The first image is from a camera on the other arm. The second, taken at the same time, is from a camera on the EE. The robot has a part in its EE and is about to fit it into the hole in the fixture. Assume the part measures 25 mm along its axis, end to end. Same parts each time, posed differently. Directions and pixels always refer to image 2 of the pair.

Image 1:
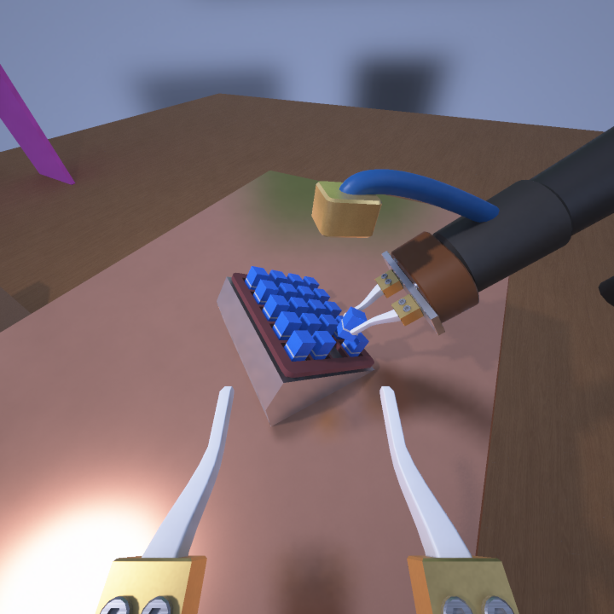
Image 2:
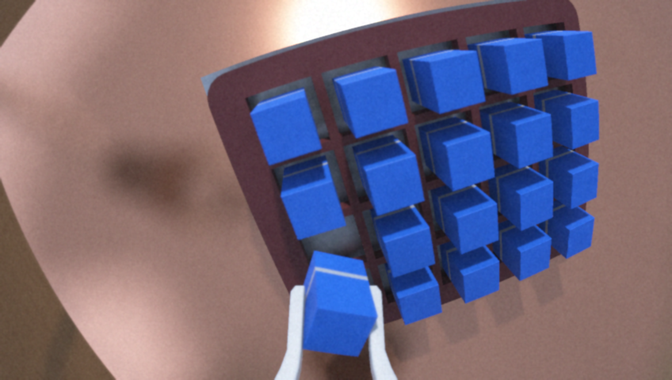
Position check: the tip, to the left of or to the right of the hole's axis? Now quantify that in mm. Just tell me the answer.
left, 2 mm
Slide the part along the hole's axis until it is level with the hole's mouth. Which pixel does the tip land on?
x=326, y=240

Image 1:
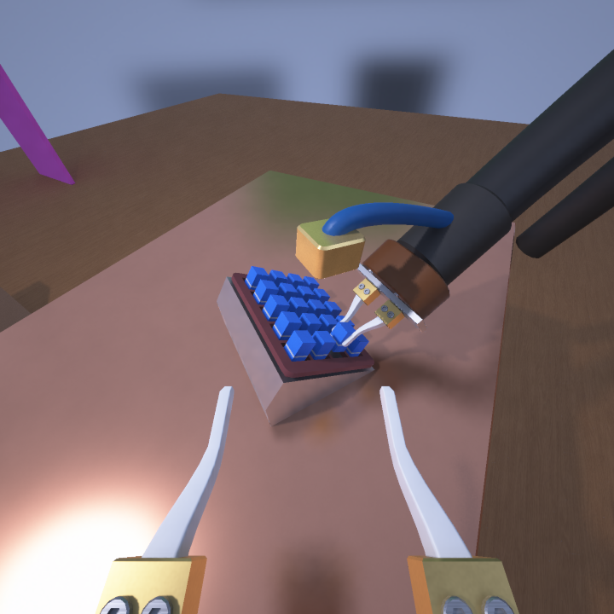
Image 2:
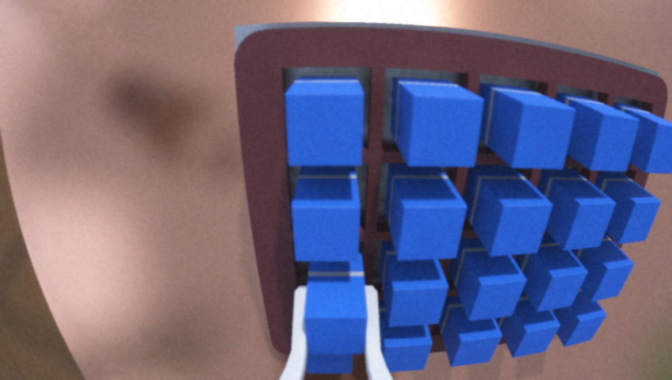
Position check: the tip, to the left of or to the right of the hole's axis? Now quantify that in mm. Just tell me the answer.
right, 2 mm
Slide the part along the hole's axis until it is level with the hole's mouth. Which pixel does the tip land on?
x=336, y=268

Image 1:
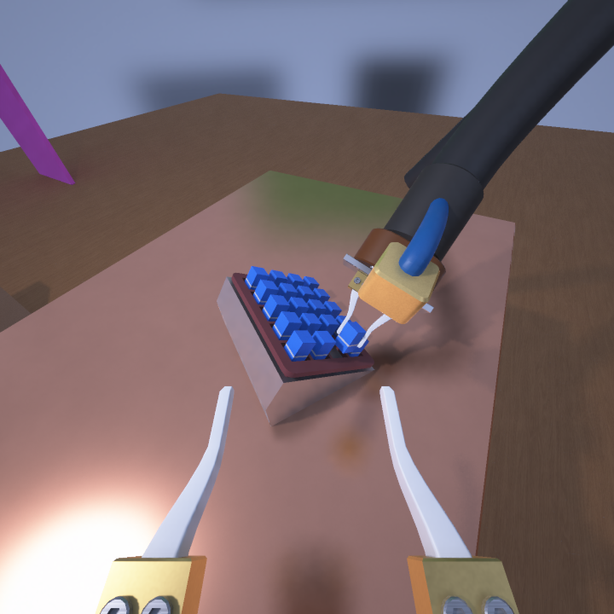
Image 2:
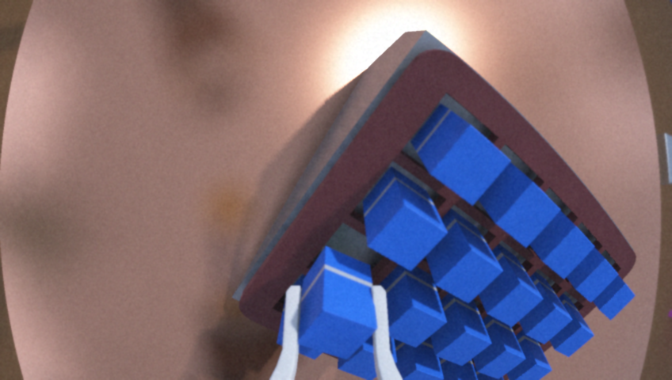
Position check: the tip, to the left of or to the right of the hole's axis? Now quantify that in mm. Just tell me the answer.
left, 5 mm
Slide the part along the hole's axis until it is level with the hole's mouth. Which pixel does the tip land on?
x=336, y=256

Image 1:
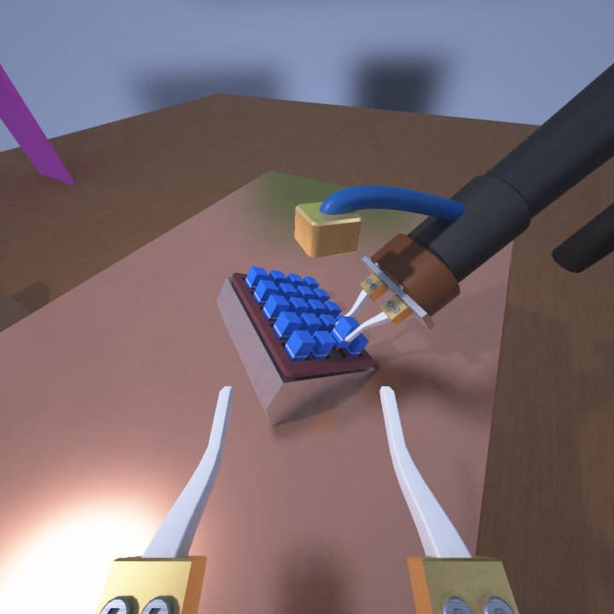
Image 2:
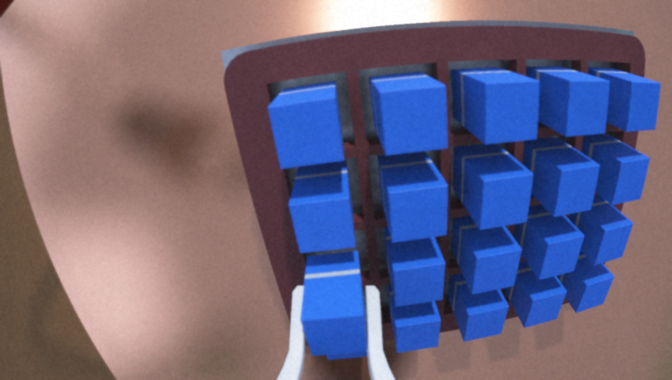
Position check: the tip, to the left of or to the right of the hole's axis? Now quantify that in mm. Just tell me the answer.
0 mm
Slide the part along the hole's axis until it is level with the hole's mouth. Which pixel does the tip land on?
x=335, y=252

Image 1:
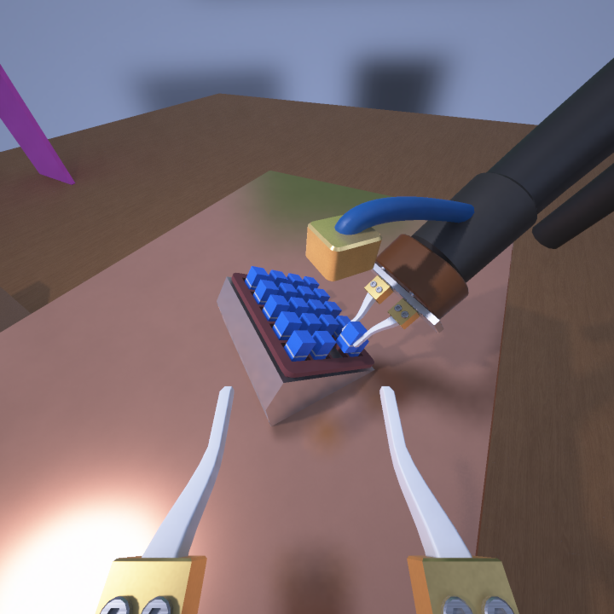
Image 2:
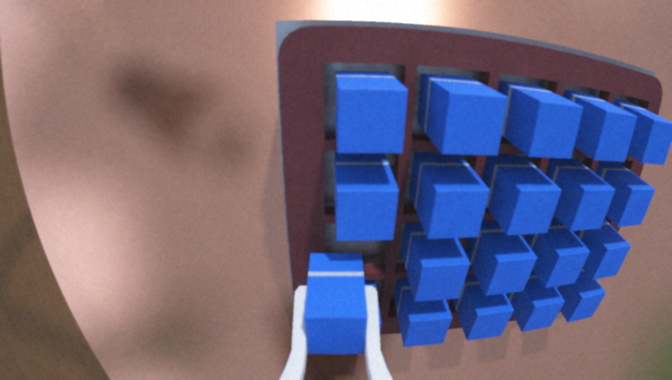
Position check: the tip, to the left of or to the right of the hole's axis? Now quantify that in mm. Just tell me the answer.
left, 7 mm
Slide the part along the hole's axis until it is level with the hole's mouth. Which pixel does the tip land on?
x=335, y=249
